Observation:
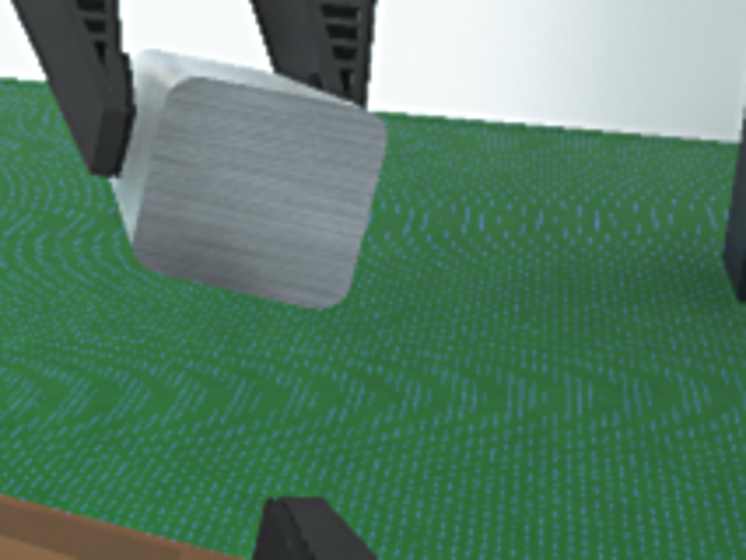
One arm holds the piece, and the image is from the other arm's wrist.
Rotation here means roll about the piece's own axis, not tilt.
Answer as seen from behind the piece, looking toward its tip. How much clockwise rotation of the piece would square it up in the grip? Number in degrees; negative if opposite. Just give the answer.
4.3

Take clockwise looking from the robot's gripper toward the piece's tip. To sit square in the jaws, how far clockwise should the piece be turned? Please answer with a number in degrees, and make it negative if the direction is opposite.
4.3
